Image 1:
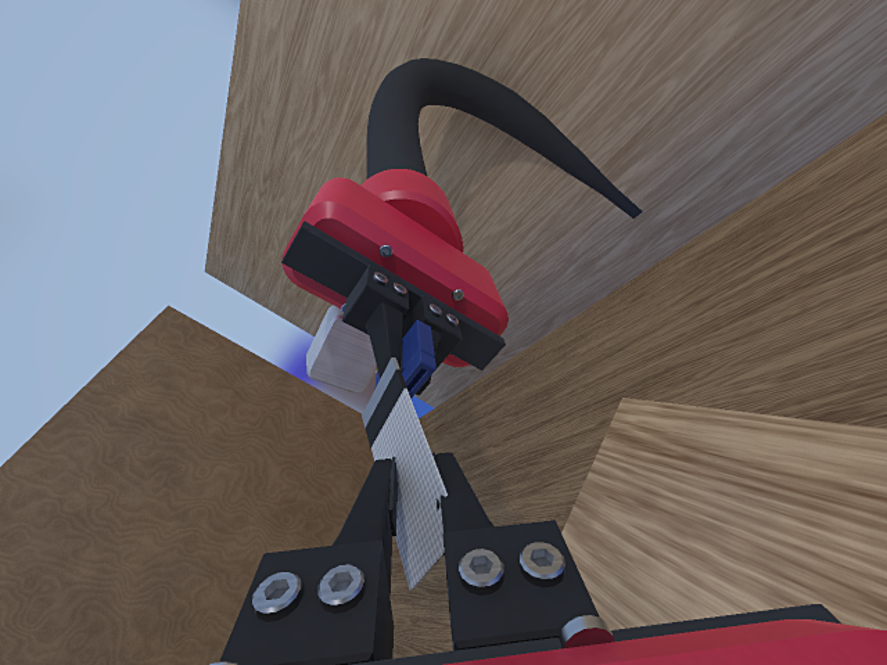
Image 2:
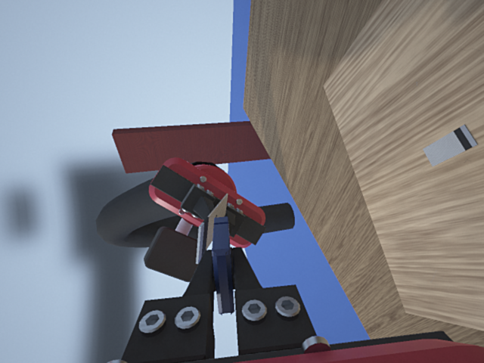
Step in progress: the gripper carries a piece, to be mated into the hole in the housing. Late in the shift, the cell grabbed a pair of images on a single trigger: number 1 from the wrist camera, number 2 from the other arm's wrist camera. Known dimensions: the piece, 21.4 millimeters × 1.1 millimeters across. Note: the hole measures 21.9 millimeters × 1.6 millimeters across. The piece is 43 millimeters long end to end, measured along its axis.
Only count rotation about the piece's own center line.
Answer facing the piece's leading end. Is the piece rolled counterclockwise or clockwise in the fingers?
Counterclockwise
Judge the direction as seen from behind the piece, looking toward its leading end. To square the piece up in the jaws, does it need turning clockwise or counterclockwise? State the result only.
Counterclockwise
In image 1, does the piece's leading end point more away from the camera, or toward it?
Away
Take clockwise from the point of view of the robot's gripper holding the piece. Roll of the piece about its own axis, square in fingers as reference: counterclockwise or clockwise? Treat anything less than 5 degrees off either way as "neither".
Clockwise
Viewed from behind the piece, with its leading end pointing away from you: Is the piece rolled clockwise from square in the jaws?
Yes
